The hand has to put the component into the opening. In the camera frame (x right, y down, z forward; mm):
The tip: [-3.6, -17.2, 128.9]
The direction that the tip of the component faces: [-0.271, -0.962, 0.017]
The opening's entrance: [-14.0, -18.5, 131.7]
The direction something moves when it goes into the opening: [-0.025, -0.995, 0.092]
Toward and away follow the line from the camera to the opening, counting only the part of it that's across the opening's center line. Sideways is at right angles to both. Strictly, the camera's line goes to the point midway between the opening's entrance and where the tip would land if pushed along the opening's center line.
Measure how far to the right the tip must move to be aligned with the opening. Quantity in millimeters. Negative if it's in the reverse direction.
-10.2
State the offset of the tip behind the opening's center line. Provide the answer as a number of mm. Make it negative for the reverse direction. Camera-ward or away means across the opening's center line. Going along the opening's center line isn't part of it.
-3.3
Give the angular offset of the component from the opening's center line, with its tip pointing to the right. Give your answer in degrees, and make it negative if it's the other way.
-15
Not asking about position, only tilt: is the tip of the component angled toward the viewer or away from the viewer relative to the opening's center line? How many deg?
3° toward
